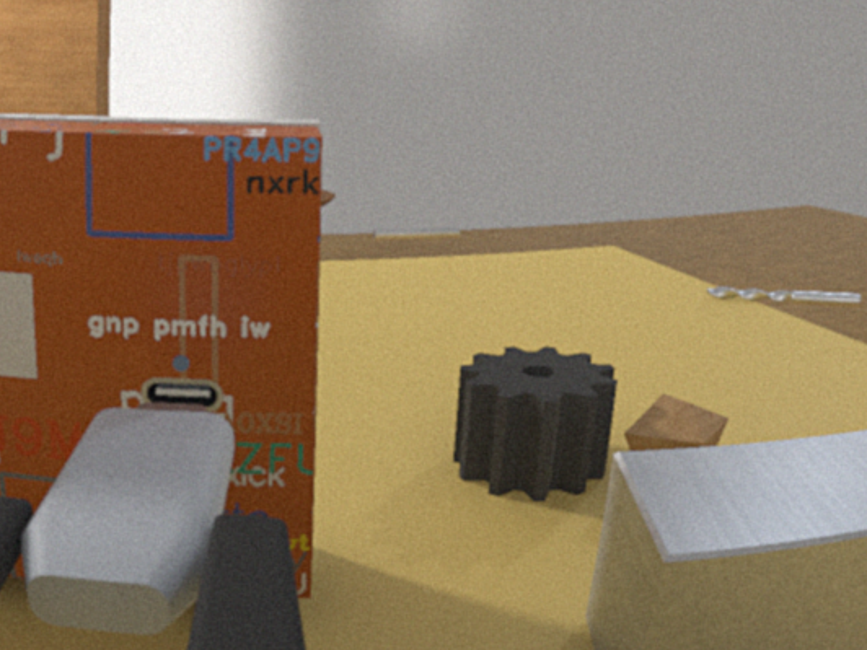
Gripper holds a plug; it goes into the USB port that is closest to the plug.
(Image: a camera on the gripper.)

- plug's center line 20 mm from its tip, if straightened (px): (144, 498)
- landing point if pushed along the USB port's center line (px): (182, 382)
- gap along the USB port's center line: 9.6 mm

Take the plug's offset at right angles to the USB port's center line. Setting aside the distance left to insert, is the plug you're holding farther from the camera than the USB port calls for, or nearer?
Nearer

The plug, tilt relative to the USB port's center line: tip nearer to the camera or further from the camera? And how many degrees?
1° further
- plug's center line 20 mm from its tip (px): (140, 494)

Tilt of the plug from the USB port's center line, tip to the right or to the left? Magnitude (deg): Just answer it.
1° right

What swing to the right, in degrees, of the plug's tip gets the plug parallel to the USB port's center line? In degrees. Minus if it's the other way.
-1
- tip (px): (172, 413)

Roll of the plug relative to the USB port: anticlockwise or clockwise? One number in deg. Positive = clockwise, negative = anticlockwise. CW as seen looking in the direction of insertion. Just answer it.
-1
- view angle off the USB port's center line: 24°
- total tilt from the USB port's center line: 1°
